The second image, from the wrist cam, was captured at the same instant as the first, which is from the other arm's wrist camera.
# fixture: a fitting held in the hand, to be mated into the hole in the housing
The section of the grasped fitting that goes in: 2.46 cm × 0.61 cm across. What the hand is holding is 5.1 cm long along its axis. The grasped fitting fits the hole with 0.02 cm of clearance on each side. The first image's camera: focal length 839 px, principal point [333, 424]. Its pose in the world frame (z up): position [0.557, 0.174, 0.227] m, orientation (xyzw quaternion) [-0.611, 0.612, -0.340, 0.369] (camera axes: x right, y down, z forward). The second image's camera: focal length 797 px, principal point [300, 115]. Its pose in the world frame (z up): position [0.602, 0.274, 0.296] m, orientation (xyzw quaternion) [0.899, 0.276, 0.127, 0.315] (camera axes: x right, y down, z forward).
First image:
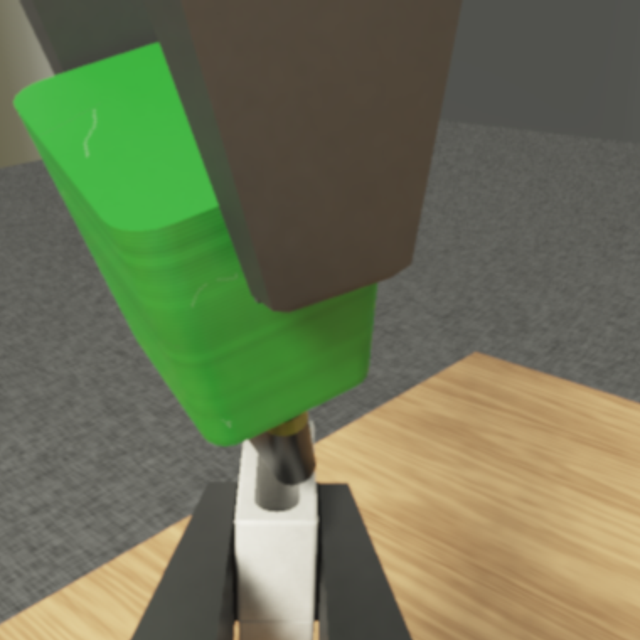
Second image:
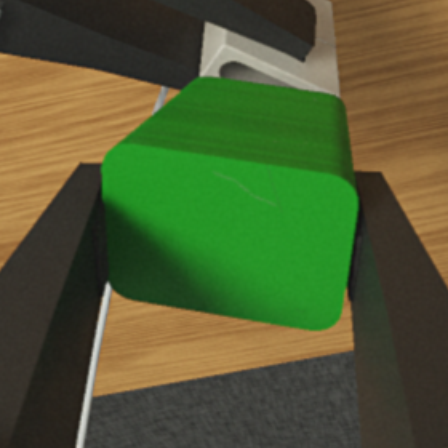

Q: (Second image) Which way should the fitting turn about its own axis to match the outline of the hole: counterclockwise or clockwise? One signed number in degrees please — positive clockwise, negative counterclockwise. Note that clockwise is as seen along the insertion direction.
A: 27.8

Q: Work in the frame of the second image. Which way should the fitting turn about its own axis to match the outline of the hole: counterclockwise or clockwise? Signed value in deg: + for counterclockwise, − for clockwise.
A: -27.8

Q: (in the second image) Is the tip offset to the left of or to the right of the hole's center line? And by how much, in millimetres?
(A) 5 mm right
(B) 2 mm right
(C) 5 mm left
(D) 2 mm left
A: B

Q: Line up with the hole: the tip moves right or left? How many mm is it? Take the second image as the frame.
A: left, 2 mm

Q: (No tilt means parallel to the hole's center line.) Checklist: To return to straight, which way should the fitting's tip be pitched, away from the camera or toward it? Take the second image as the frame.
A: The tip should be pitched 16.2° toward the camera.

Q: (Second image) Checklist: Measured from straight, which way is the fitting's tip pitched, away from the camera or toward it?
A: The tip is pitched 16.2° away from the camera.

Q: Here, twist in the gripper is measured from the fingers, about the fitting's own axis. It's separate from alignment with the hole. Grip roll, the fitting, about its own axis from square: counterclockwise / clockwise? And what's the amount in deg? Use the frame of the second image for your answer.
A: clockwise, 1.5°

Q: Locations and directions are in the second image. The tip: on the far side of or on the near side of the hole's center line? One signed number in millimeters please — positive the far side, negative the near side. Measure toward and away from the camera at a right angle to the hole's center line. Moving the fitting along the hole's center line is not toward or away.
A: -1

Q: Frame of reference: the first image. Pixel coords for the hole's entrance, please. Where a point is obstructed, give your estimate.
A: [278, 465]

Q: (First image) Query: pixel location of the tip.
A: [266, 433]

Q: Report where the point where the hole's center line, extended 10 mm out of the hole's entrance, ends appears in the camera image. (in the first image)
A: [278, 406]

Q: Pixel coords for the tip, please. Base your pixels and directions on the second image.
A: [278, 100]

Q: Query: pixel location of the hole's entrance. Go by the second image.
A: [271, 89]

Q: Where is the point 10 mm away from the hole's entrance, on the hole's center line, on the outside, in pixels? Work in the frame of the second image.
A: [271, 121]

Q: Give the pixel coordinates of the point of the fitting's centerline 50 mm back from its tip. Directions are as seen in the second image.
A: [225, 239]

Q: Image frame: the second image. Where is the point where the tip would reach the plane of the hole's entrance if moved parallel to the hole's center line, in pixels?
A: [278, 85]

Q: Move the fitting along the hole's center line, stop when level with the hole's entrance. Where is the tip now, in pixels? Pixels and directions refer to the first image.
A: [266, 462]
